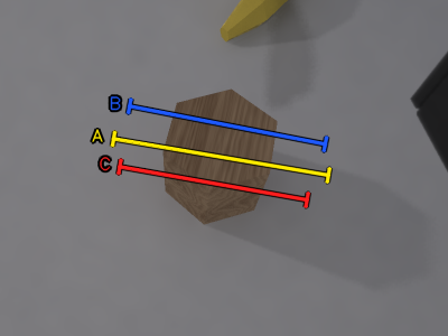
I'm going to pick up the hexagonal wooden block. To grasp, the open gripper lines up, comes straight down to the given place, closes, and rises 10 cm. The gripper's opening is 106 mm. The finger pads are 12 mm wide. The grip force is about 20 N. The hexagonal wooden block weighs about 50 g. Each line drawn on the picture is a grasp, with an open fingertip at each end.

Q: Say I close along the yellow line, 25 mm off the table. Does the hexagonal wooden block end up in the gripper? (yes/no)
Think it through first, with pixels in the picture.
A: Open fingertips: (113, 138) and (328, 175)
Way in: clear.
The fingers overlap it by 18 mm from their tips.
Width at the pads: 47 mm
Once gripped, the pads press on it head-on.
Weight: about 50 g
Center of mass: (217, 159), 1 mm horizontally from the middle of where it's gripped
The pads can hold that.
Answer: yes
